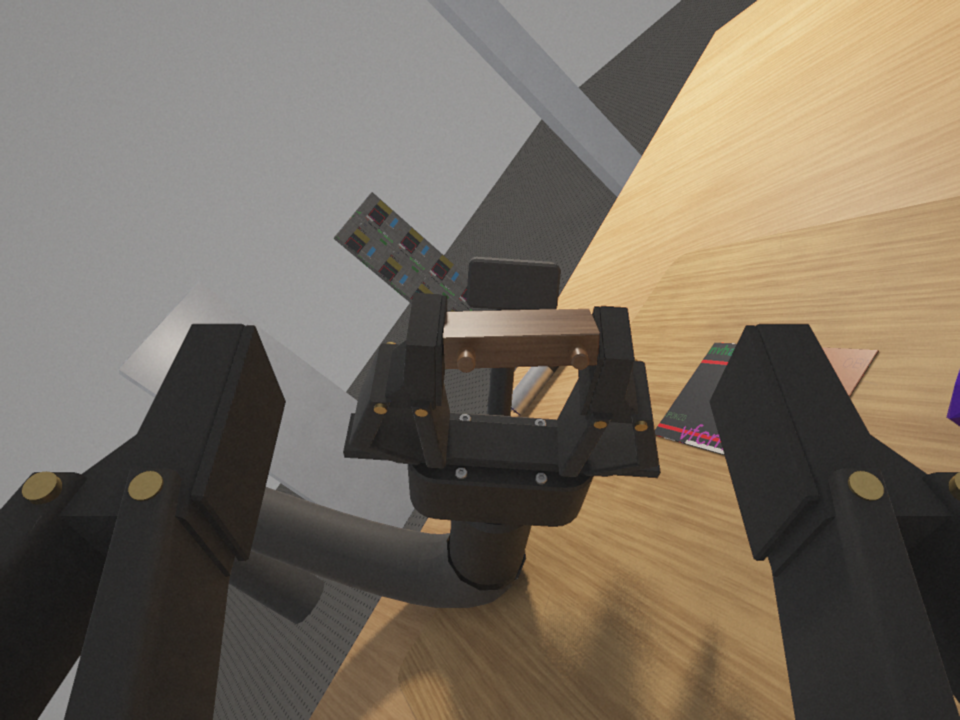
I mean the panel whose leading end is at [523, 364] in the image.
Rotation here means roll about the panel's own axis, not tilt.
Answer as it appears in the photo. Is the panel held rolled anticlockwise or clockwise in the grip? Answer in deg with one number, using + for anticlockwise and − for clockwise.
5
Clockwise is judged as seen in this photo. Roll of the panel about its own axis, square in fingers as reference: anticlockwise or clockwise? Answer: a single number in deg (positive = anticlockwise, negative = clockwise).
5
